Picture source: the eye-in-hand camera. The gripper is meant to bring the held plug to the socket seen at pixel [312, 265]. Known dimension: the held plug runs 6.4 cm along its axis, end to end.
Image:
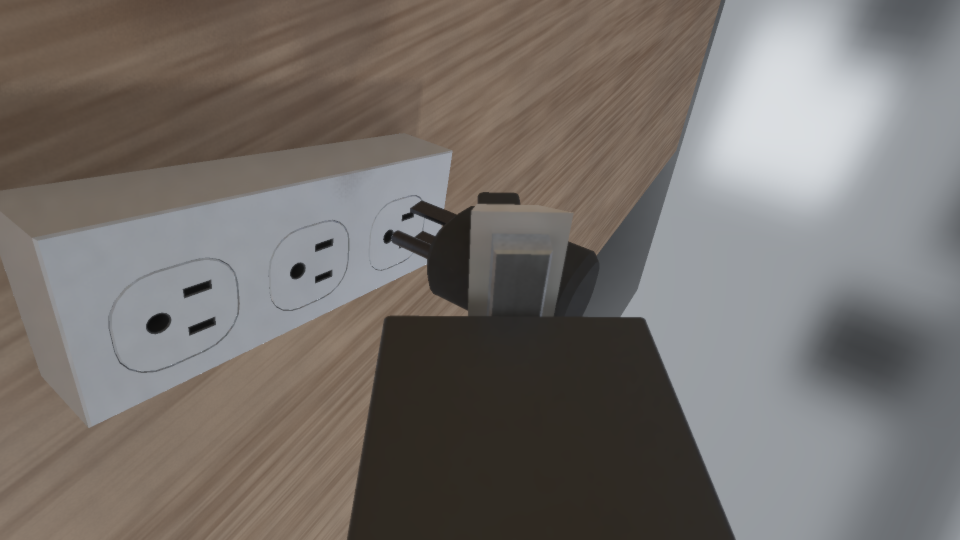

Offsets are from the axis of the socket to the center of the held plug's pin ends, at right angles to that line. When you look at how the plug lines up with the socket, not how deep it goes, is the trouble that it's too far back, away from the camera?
Yes
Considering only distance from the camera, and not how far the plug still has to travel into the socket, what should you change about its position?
Move it closer to the camera
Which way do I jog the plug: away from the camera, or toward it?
toward
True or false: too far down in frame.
False
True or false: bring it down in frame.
True
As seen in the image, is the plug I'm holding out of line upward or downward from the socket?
upward
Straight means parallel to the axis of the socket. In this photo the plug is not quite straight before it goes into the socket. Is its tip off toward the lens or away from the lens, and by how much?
Toward the lens, 2°
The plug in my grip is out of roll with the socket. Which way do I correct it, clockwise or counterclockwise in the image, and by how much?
Clockwise, by 13°.
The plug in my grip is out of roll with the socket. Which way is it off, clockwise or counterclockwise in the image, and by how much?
Counterclockwise, by 13°.
